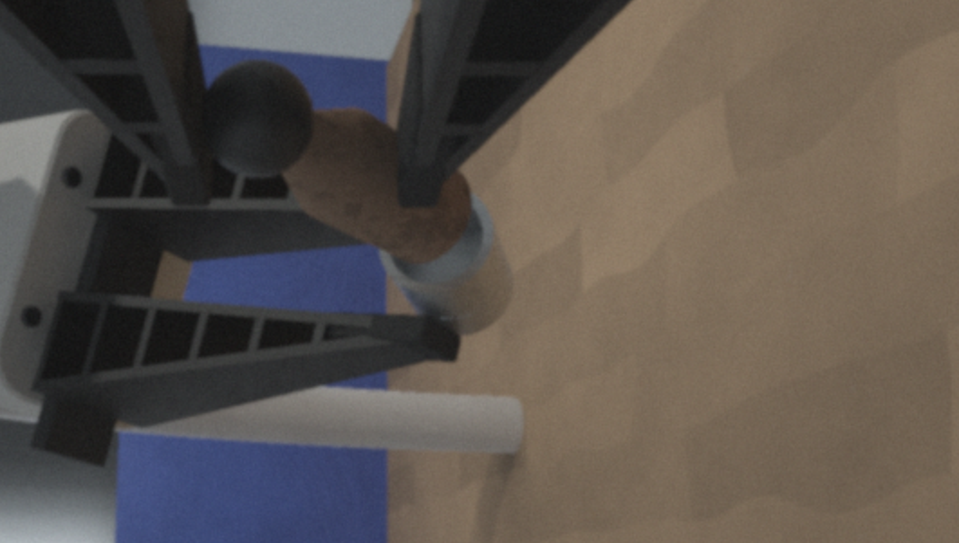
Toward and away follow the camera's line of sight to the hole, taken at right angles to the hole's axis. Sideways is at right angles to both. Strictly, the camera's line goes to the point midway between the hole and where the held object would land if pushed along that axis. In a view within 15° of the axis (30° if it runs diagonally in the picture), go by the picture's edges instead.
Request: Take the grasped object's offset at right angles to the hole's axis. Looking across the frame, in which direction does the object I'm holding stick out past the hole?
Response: To the right.

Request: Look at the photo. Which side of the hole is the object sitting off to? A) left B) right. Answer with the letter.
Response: B

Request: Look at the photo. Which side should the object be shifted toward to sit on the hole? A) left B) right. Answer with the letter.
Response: A

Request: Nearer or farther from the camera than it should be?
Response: nearer

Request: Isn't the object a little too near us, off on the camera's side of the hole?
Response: Yes

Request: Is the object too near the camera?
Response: Yes

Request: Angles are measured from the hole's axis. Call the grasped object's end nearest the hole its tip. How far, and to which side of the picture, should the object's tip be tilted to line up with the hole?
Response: 20° to the left

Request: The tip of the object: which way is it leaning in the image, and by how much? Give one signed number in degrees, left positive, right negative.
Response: -20°

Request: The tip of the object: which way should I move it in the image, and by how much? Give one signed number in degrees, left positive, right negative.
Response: 20°
